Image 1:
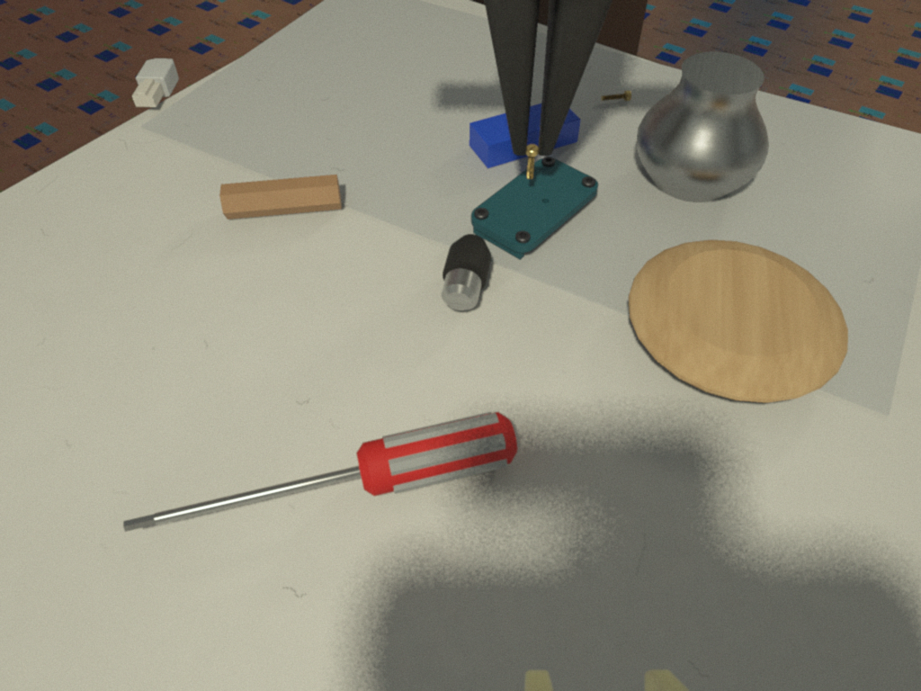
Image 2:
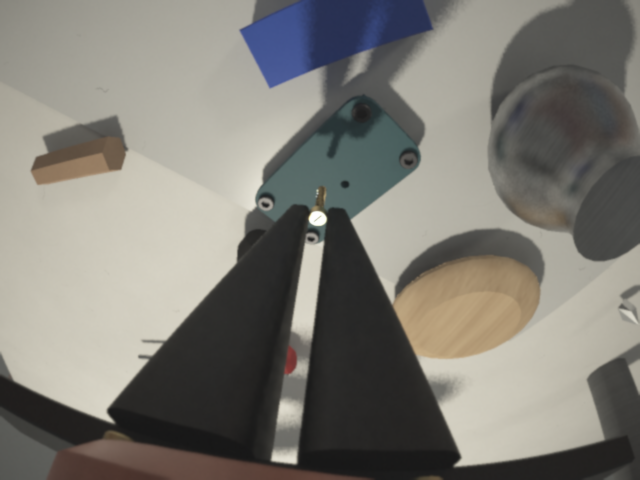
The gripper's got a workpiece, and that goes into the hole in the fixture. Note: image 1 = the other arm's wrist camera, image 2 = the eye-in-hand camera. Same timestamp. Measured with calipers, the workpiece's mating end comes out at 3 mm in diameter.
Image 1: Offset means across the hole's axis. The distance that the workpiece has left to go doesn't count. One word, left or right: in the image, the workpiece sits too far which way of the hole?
left
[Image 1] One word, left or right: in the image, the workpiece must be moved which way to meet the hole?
right
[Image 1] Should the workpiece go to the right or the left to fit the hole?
It should go to the right.
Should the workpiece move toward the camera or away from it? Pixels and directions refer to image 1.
toward
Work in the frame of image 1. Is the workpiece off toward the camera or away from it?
away
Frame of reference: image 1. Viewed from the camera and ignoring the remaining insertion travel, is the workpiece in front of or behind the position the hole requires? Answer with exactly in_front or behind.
behind
